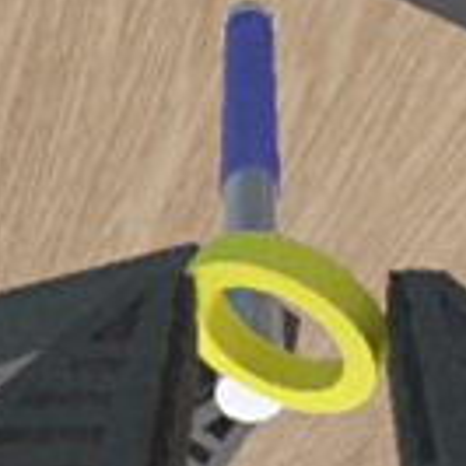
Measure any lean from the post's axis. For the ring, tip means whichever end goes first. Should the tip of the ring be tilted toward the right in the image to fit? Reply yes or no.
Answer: no
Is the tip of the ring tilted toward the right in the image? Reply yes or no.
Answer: yes
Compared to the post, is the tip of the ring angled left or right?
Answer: Right.
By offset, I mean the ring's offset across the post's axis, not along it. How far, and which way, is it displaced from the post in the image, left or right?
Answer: 5.5 mm right
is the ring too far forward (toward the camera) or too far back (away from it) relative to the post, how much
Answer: too far forward, 23.5 mm
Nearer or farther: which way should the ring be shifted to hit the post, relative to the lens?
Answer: Farther
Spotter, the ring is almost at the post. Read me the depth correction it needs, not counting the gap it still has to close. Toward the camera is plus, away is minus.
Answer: -23.5 mm
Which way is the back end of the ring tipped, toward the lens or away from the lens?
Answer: Away from the lens
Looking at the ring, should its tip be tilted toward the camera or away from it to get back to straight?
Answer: away
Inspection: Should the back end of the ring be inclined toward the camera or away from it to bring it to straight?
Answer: The back end should be inclined 15° toward the camera.
